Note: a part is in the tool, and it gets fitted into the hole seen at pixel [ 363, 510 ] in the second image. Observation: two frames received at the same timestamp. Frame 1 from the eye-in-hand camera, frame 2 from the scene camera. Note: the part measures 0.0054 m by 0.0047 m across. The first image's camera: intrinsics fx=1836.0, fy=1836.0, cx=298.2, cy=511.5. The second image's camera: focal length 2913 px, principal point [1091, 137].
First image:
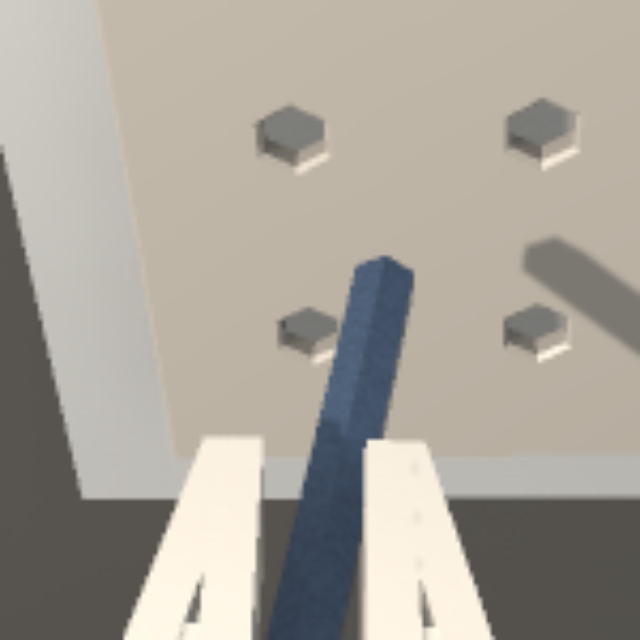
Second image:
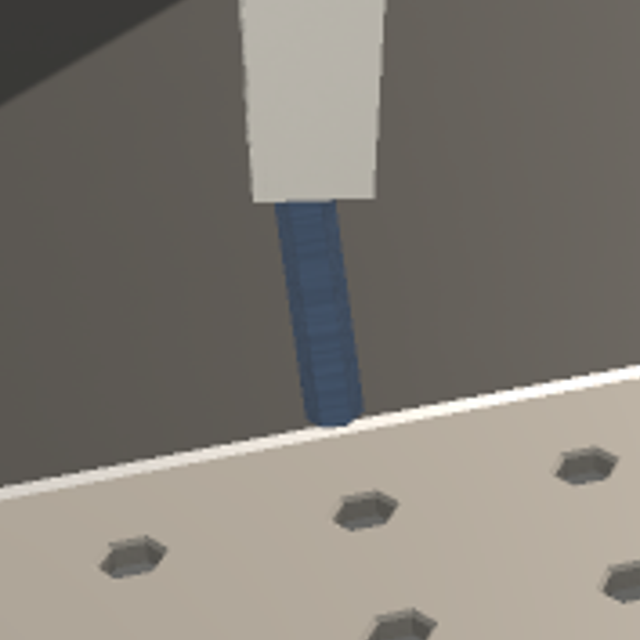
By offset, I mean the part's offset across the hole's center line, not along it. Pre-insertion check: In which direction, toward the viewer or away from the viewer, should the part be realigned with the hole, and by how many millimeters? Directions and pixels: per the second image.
Away from the viewer, 9 mm

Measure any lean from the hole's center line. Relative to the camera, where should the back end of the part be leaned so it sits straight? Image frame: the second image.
Toward the camera

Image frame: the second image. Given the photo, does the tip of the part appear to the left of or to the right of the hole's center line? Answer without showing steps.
Left

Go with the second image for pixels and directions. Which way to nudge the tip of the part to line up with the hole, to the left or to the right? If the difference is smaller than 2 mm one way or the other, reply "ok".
ok
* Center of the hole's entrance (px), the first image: [293, 140]
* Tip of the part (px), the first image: [385, 278]
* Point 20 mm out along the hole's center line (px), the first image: [276, 289]
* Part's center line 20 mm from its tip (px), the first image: [346, 452]
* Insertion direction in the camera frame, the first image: [0.06, -0.73, 0.68]
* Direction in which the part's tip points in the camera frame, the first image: [0.17, -0.72, 0.67]
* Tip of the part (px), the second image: [335, 418]
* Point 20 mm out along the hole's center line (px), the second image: [340, 338]
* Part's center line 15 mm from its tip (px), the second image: [315, 273]
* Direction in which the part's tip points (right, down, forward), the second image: [0.04, 0.93, 0.36]
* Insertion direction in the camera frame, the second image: [0.00, 0.89, 0.45]
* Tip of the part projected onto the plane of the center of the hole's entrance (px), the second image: [355, 560]
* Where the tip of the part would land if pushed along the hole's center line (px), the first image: [391, 158]
